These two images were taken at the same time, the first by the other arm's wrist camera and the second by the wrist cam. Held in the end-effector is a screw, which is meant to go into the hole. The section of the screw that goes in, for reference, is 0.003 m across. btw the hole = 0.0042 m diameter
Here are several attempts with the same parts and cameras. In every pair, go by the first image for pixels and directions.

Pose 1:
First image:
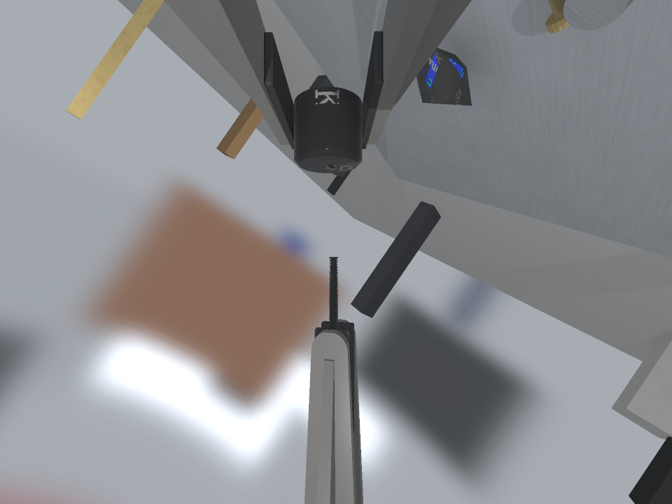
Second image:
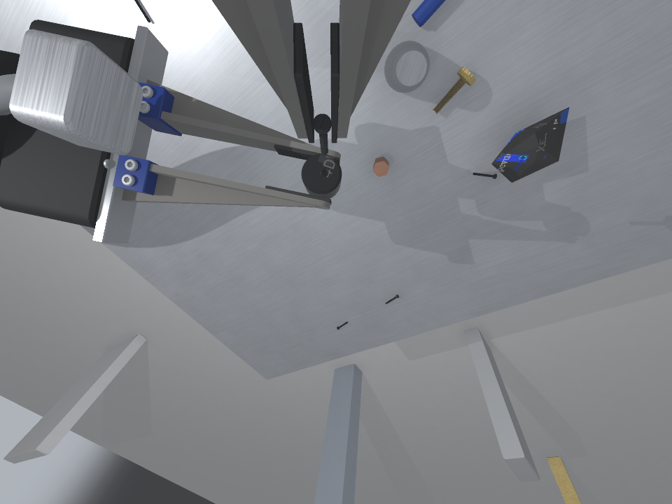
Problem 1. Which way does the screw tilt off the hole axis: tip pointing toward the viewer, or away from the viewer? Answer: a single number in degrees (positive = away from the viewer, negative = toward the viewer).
0

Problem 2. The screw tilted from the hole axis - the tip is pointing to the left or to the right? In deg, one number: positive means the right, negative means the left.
0

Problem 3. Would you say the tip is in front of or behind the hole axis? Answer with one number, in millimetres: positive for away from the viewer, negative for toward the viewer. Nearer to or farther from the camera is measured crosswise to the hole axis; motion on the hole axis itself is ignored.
1

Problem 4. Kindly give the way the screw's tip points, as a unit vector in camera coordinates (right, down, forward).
[0.00, -1.00, -0.02]

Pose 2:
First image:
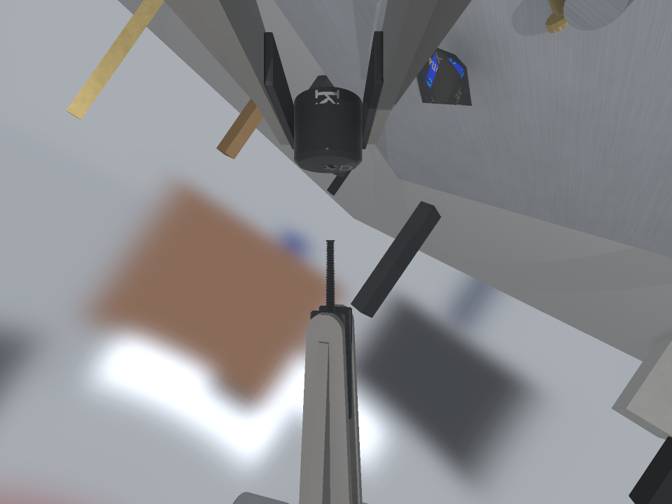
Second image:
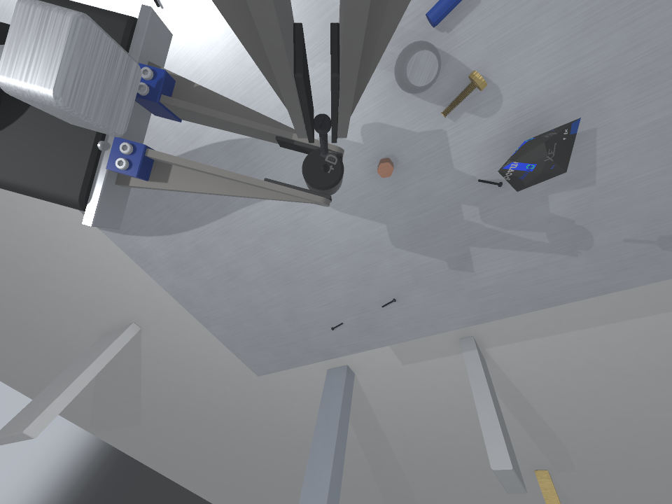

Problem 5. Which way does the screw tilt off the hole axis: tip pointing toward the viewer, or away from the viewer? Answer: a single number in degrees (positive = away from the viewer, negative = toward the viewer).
0

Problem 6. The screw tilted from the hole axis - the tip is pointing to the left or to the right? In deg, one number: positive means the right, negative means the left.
0

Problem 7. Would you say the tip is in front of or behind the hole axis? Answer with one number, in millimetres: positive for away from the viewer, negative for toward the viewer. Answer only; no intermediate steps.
0

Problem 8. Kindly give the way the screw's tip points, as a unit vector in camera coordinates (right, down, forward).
[0.00, -1.00, -0.02]
